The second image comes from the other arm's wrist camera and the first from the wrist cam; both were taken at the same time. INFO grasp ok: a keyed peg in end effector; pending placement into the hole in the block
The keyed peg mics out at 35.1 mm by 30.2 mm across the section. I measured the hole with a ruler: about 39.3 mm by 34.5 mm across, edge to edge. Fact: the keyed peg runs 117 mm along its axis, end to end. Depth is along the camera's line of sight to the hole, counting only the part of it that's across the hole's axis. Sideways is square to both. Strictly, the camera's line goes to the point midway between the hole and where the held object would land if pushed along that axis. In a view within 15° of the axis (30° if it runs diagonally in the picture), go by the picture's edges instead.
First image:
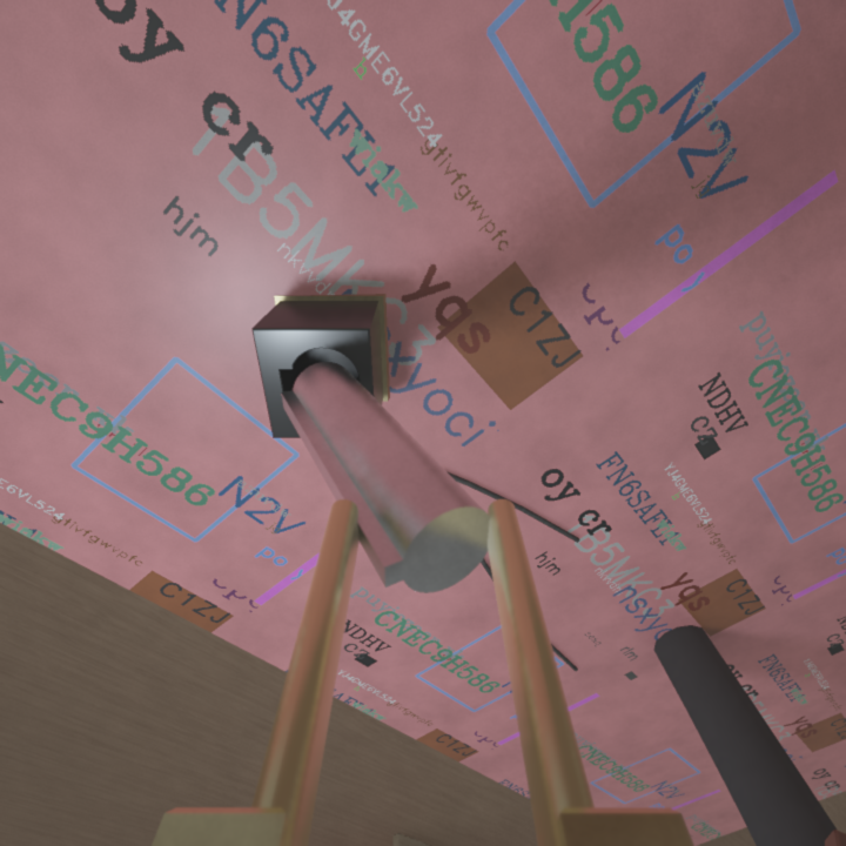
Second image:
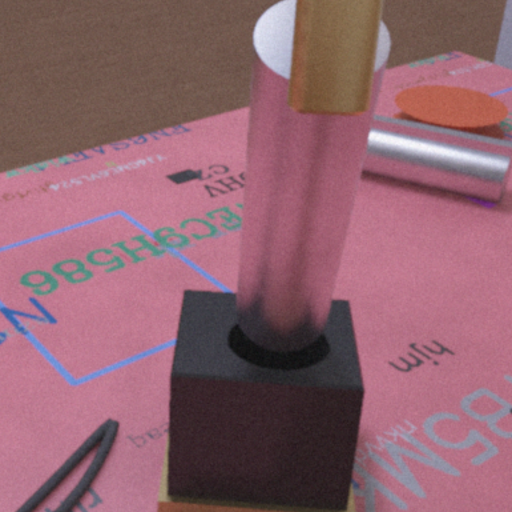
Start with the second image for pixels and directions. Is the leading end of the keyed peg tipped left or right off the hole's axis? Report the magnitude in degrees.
2° left

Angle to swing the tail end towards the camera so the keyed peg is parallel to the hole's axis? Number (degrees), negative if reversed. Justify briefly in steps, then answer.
If it were straight, the keyed peg would be seen about 60° from end-on
It's seen about 32° from end-on
Its tail end leans 60 - 32 = 28° closer to the camera, so its leading end points farther from the camera
So: -28

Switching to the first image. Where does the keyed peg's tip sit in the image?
(324, 391)

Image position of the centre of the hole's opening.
(325, 380)

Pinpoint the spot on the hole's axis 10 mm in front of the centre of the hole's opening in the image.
(321, 389)

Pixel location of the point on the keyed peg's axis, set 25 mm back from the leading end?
(341, 413)

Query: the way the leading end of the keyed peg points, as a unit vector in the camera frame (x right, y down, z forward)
[-0.47, -0.44, 0.77]

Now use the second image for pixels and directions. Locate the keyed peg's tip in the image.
(281, 311)

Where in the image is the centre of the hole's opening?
(278, 340)

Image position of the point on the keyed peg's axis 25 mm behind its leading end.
(287, 269)

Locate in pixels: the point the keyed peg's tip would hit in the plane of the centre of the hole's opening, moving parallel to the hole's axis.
(278, 344)

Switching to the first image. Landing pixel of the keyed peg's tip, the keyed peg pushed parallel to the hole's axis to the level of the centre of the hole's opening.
(329, 380)
